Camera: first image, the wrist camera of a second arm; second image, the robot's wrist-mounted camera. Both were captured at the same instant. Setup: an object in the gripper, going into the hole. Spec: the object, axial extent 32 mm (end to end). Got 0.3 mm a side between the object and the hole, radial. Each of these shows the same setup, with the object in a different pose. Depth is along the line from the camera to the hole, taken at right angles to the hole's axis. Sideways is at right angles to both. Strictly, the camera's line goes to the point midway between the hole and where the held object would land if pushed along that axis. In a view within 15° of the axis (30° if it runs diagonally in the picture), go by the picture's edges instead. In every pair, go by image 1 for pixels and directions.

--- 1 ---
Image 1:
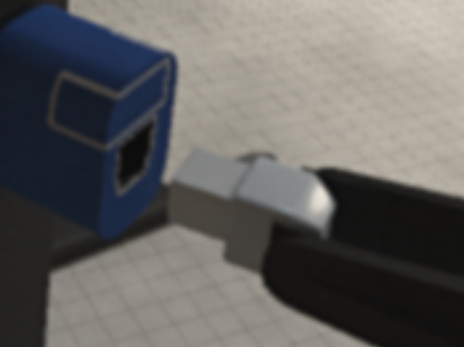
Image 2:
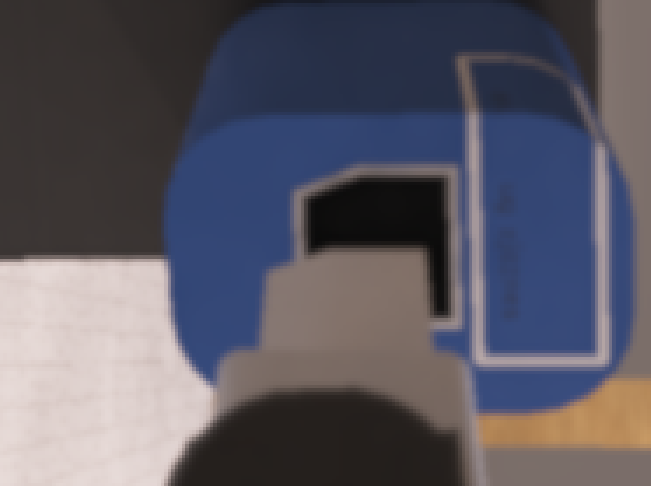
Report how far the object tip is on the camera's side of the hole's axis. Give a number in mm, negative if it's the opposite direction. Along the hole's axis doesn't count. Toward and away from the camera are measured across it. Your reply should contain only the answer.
-1.6

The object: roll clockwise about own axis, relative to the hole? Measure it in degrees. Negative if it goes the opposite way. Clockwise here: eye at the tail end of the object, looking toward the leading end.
1

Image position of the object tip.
(179, 186)

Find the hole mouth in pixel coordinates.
(134, 156)

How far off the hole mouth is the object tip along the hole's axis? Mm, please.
11.6 mm

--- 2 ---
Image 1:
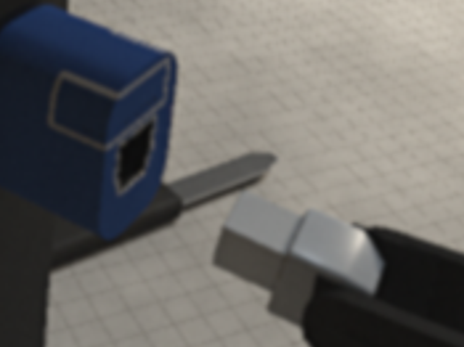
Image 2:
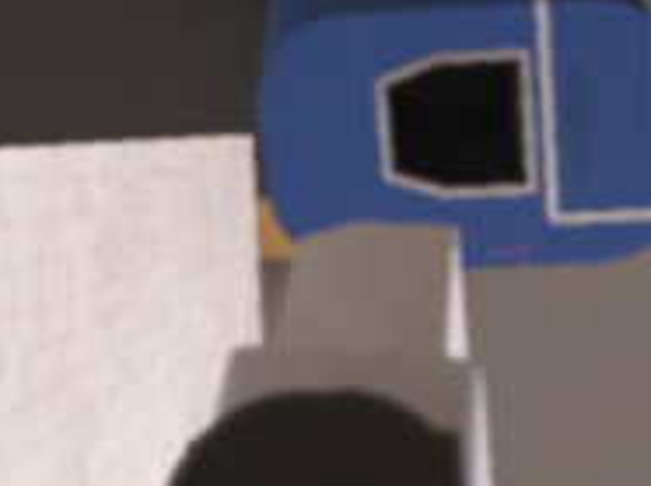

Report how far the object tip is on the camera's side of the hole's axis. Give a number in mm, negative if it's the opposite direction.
-4.8

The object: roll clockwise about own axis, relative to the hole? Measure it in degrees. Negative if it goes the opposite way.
0

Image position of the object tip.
(225, 229)

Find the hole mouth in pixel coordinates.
(134, 156)

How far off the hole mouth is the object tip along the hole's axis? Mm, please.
23.6 mm

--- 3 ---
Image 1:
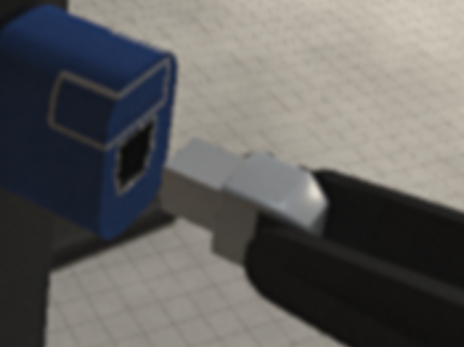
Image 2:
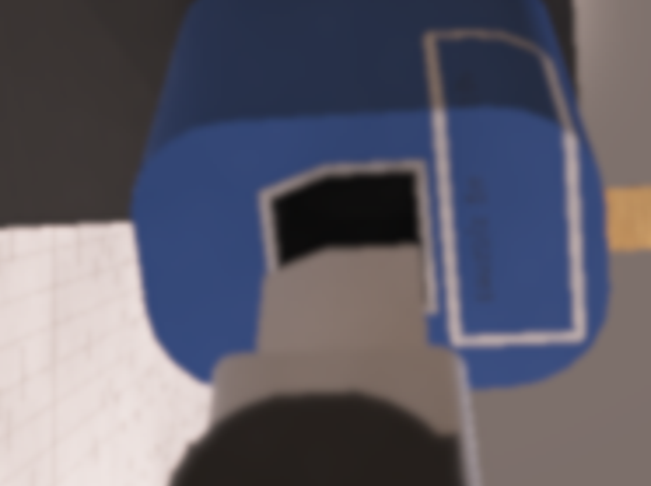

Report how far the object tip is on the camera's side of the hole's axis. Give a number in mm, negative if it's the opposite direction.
0.0

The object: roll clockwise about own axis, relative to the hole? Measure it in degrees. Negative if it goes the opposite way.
0

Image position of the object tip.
(175, 174)

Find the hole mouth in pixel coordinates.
(134, 156)

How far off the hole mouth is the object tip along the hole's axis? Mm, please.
10.3 mm

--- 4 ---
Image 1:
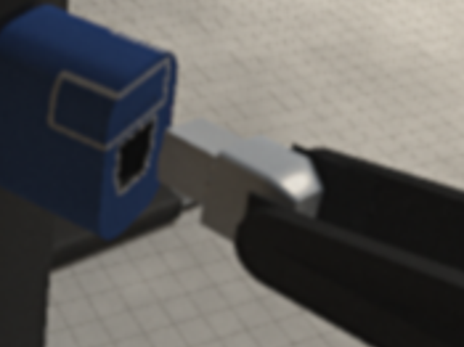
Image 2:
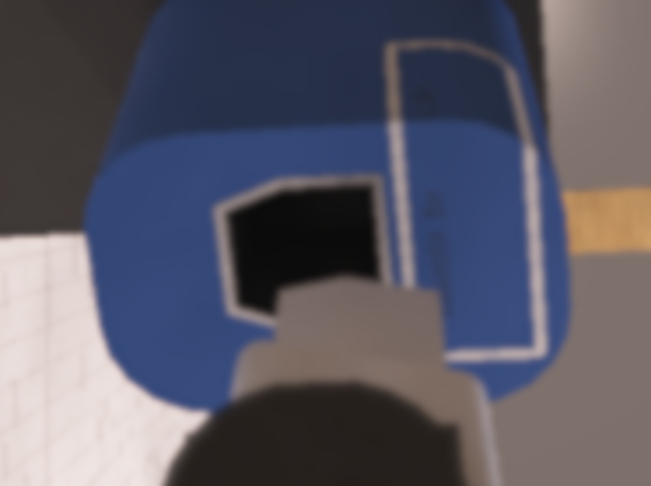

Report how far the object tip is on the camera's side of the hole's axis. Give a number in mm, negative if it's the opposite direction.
-0.5

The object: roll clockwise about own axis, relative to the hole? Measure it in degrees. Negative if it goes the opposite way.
12

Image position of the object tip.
(176, 148)

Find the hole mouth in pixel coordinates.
(134, 156)

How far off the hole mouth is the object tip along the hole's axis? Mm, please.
8.1 mm

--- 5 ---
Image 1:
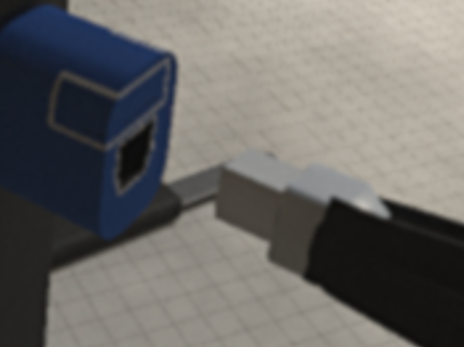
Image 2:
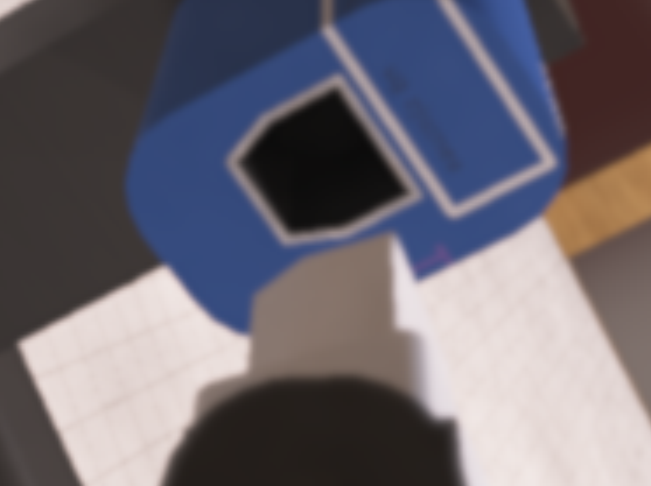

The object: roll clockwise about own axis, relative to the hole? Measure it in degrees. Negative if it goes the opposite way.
11

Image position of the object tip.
(229, 183)

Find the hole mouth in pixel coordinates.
(134, 156)

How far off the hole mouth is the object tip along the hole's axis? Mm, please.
22.3 mm

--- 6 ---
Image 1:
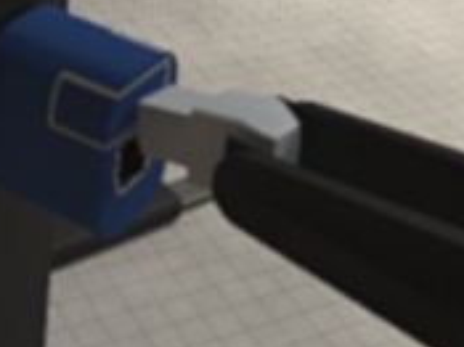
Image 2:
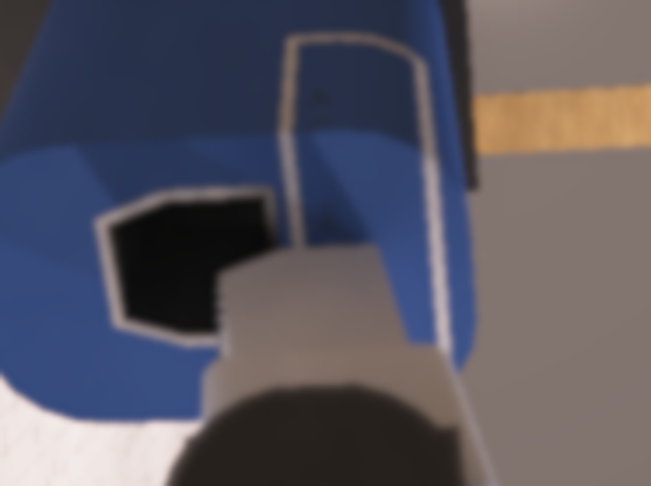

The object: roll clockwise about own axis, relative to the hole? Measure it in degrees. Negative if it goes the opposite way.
8

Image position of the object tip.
(153, 120)

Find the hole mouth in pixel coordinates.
(134, 156)

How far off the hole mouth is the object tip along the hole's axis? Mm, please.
1.6 mm
